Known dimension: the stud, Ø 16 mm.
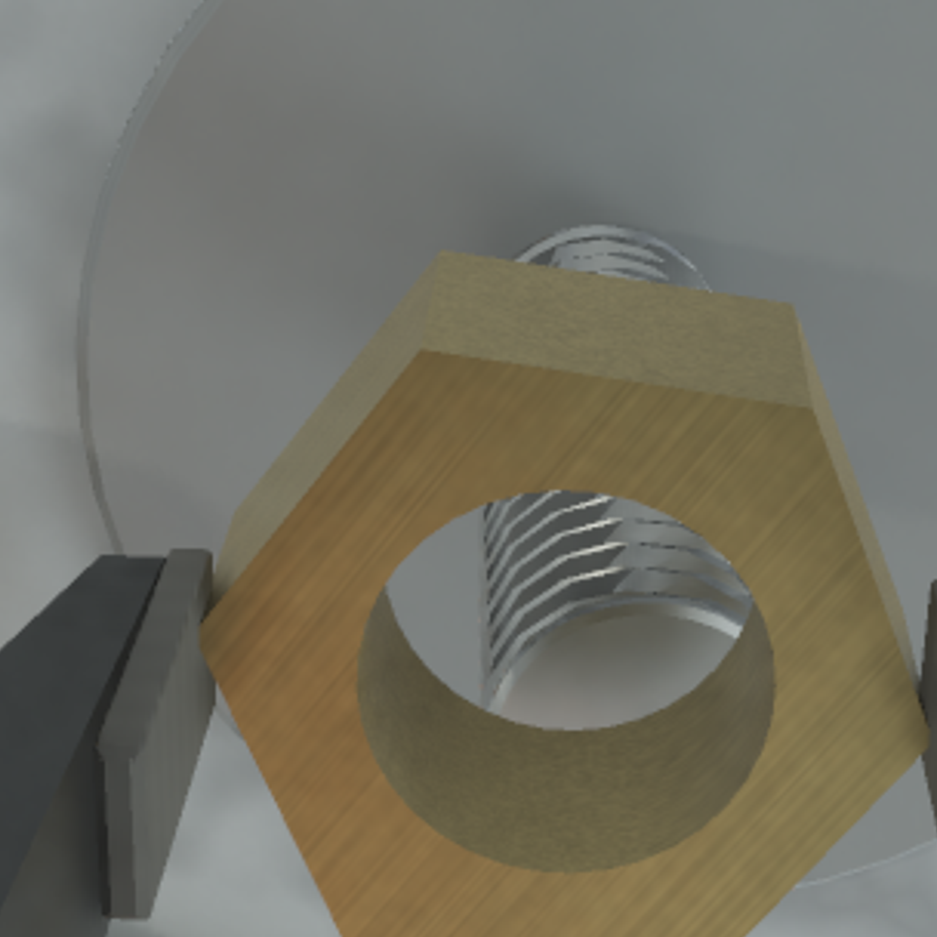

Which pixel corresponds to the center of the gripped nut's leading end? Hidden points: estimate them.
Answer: [571, 559]
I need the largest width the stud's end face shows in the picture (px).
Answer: 302
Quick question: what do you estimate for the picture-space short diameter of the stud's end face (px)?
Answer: 258
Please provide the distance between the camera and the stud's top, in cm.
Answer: 13.2 cm
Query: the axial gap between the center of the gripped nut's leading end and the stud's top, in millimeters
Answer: 5
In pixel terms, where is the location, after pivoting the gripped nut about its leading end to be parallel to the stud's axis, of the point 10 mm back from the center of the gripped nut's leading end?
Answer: [579, 671]
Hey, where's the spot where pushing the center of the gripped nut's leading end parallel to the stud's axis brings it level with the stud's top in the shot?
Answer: [567, 511]
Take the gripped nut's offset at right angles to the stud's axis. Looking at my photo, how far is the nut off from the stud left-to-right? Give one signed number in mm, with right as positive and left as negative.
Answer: -3 mm
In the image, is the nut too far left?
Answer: Yes
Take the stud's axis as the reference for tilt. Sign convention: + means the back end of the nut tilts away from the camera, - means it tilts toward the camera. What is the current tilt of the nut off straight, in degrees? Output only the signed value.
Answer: -5
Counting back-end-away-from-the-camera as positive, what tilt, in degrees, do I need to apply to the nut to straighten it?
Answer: 5 degrees
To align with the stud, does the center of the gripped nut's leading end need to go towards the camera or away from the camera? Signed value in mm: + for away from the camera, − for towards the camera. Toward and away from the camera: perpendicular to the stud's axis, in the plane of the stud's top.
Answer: 13
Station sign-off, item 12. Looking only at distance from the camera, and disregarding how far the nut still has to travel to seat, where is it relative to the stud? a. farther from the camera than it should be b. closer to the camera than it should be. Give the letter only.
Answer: b
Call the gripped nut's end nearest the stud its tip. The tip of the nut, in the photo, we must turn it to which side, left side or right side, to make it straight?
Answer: left
